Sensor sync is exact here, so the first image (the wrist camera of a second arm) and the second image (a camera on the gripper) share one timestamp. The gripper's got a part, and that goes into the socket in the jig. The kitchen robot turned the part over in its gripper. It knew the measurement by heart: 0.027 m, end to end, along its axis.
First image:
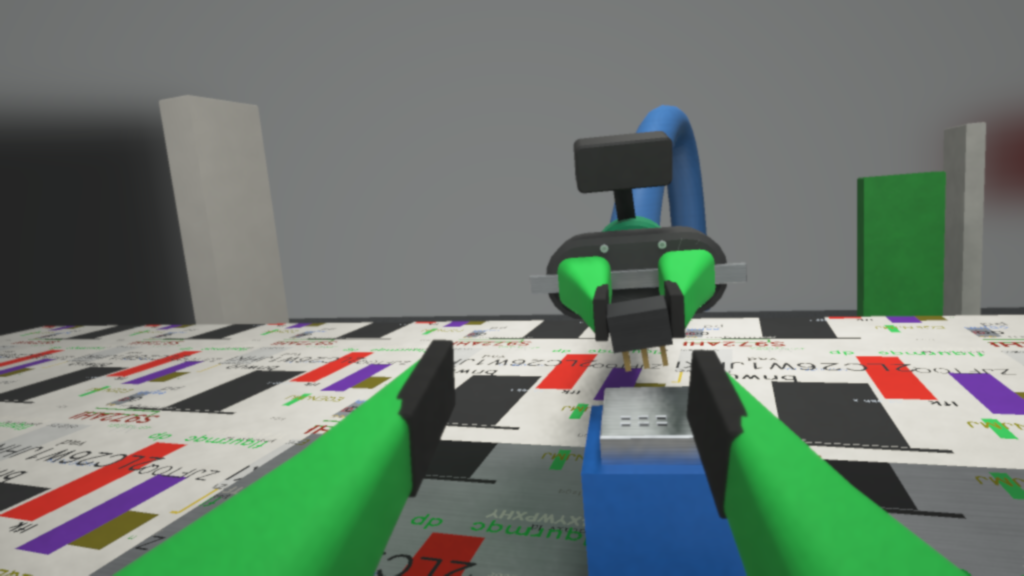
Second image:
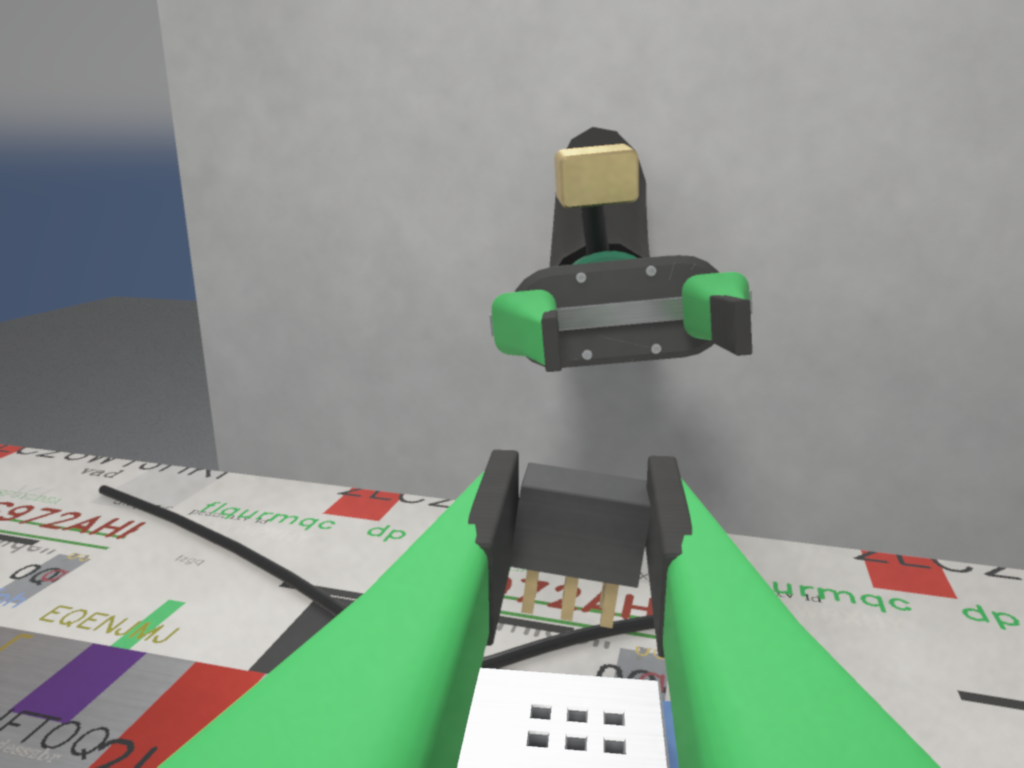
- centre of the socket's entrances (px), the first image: [643, 420]
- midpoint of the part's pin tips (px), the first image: [646, 363]
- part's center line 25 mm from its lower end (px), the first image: [636, 310]
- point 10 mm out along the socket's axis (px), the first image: [642, 399]
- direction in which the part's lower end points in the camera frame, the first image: [0.22, 0.94, 0.26]
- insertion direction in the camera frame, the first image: [0.09, 0.99, 0.15]
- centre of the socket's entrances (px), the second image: [576, 728]
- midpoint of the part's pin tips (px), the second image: [567, 608]
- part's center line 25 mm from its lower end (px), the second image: [584, 493]
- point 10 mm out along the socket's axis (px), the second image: [577, 689]
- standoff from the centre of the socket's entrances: 28 mm
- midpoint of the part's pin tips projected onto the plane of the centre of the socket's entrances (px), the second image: [565, 717]
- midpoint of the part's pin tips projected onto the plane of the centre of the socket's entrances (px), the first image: [649, 423]
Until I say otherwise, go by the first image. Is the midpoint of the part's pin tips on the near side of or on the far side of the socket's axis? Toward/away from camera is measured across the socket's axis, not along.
near side
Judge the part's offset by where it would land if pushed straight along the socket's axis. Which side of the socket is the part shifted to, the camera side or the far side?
The camera side, 3 mm.
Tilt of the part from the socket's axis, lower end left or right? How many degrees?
right, 7°
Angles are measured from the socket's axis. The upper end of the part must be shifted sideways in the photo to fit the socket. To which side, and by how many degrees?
Right, 7°
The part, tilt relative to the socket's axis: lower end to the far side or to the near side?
far side
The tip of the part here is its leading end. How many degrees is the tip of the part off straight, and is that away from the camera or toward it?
8°, away from the camera
